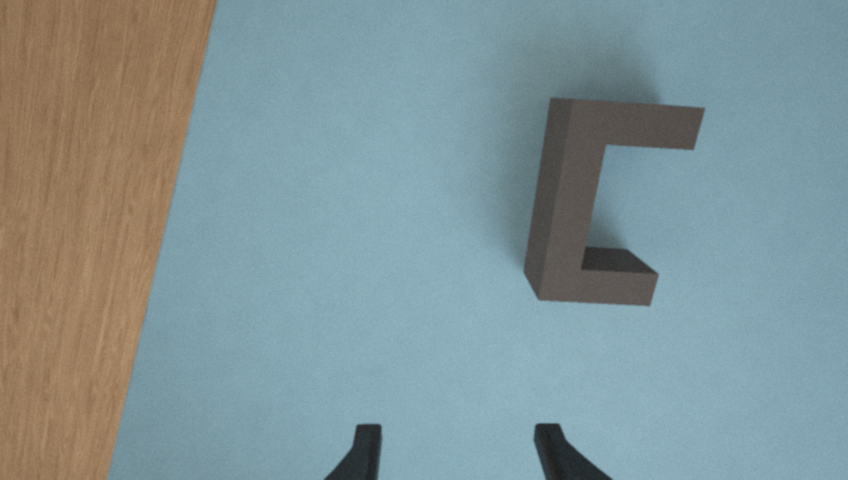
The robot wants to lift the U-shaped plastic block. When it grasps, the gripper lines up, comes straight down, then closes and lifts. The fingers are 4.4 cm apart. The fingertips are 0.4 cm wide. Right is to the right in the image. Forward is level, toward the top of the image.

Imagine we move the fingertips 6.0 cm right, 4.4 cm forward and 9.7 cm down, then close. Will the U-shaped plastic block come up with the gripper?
Yes
